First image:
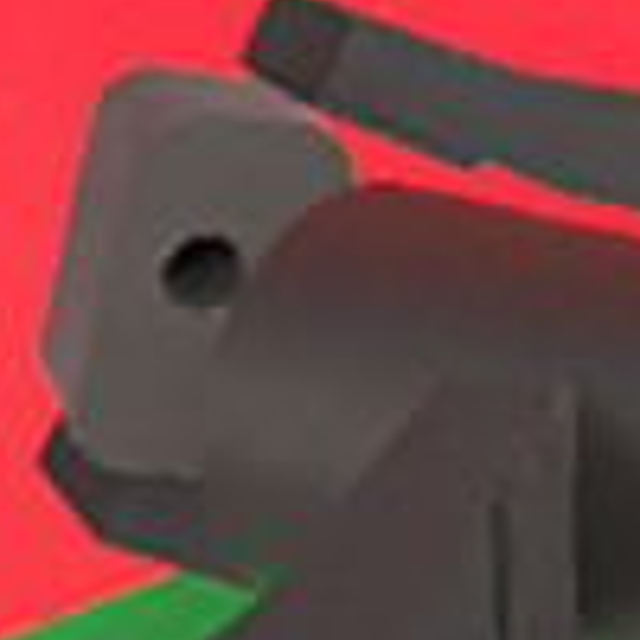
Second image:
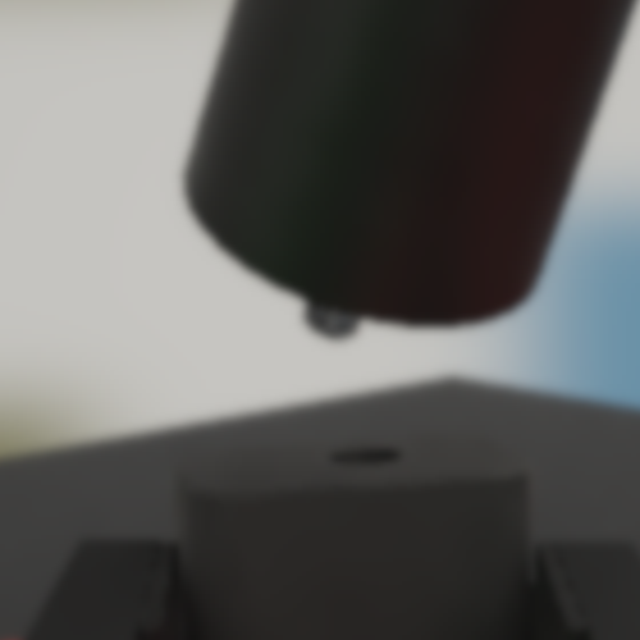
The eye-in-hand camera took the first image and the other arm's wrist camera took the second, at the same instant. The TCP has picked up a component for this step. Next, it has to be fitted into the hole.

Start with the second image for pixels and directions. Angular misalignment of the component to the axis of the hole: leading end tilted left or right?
left
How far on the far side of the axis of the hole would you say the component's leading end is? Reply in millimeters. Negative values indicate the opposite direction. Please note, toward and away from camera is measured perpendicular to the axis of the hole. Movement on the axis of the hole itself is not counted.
-2
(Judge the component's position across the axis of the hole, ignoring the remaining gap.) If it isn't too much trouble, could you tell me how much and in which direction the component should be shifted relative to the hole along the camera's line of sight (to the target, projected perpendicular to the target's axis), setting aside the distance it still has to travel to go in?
2 mm away from the camera
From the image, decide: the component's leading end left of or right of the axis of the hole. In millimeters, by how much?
3 mm left
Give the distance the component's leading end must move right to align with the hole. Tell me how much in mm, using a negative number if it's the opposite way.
3
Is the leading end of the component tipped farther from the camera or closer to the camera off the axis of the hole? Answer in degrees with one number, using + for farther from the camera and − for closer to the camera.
28
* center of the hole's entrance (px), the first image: (204, 274)
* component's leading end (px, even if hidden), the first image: (243, 362)
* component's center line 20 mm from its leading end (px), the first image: (433, 404)
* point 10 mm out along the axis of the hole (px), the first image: (231, 307)
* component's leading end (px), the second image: (329, 322)
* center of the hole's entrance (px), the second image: (365, 455)
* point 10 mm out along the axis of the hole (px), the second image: (363, 353)
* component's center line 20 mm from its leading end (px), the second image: (387, 144)
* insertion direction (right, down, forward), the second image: [0.02, 0.99, 0.10]
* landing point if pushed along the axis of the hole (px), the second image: (332, 460)
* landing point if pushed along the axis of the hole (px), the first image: (207, 314)
